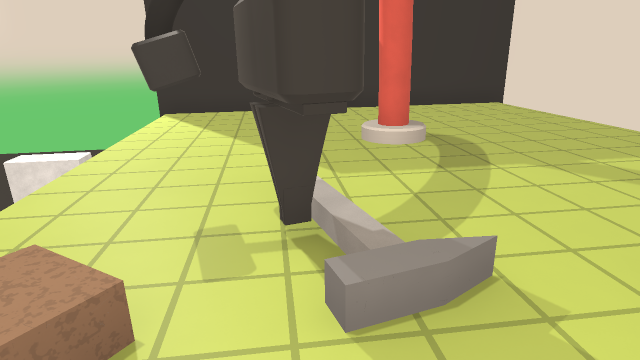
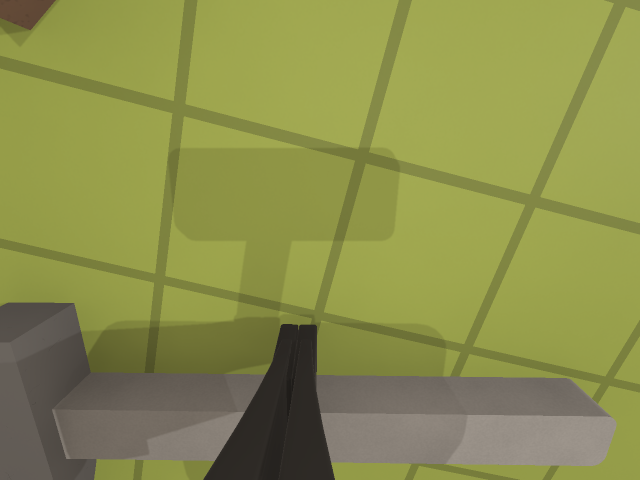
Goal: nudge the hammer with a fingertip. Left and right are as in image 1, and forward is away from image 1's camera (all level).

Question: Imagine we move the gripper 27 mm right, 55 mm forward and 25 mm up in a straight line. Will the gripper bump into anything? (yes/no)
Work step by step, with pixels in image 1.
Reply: Path of the gripper's tip: (295, 220) to (333, 162)
Height above the table: 9 mm to 34 mm
After 13 mm, a finger hits the hammer at (319, 202).
Answer: yes
